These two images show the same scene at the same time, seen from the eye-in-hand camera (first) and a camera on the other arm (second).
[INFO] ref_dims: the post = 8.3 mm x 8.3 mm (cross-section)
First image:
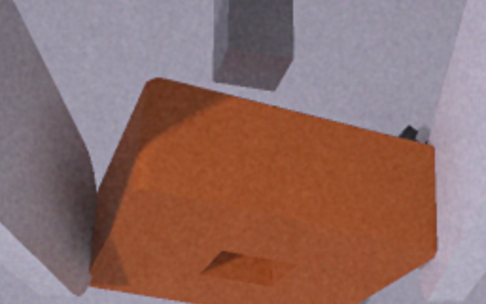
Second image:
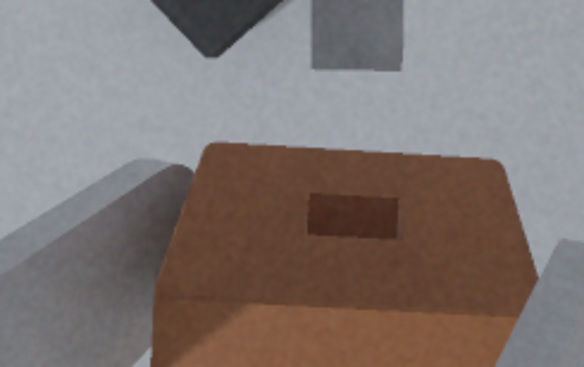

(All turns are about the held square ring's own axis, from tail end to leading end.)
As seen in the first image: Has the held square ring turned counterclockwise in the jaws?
No

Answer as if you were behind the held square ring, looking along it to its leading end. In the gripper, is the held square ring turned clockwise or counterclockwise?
Clockwise

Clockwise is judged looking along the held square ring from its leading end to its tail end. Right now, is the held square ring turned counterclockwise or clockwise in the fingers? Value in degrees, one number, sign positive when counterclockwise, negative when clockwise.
+22

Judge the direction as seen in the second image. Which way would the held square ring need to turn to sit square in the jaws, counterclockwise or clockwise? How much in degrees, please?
Clockwise, 22°
